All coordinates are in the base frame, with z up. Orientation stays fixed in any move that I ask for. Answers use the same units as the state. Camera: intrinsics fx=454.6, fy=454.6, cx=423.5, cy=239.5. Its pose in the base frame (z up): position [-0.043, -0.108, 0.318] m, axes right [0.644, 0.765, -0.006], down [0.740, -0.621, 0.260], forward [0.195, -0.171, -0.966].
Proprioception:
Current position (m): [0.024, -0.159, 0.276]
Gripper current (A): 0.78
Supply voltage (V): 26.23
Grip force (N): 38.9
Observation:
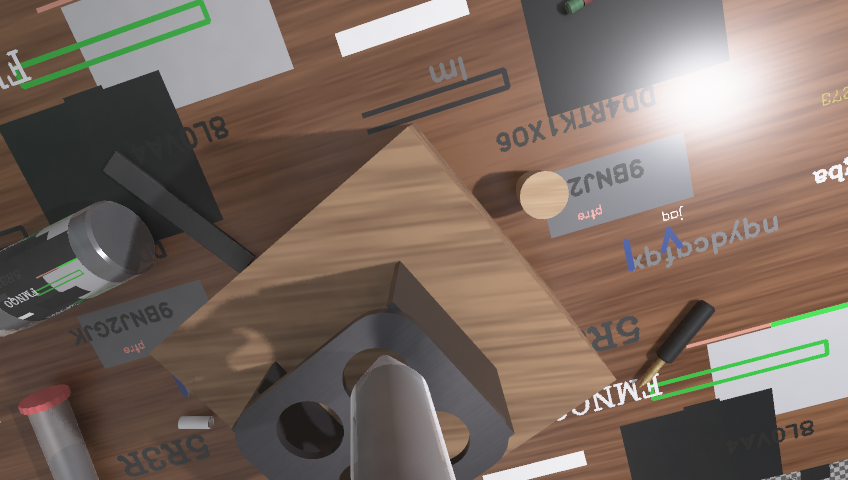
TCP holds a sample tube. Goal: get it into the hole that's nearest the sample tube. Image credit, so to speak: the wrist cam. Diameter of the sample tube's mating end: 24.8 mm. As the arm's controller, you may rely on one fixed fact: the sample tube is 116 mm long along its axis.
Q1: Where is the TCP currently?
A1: [0.024, -0.159, 0.276]
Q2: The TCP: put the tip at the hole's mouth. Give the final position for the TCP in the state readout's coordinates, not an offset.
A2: [0.028, -0.167, 0.274]
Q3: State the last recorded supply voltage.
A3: 26.23 V
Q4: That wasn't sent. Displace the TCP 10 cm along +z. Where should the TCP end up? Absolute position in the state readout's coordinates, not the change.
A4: [0.024, -0.159, 0.376]
